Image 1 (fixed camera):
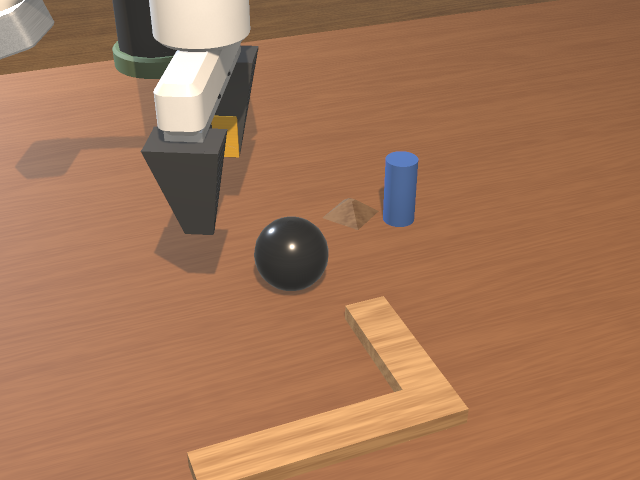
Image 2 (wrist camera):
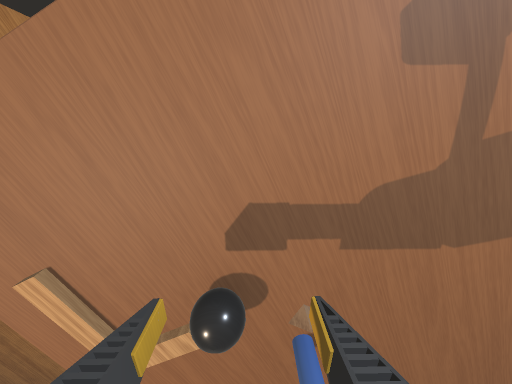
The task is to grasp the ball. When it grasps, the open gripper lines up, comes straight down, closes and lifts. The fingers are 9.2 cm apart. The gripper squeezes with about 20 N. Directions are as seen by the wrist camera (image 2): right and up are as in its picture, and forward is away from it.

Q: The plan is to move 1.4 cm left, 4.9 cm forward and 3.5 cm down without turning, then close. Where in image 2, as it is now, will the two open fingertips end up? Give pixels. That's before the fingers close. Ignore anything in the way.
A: (175, 314) and (279, 313)

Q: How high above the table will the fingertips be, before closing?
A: 2.2 cm

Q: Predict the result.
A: It's held firmly, and lifts cleanly.

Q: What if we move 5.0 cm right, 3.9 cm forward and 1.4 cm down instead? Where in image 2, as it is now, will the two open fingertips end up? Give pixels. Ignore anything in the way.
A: (246, 297) and (356, 296)

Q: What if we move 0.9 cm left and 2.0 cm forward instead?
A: (166, 292) and (290, 290)
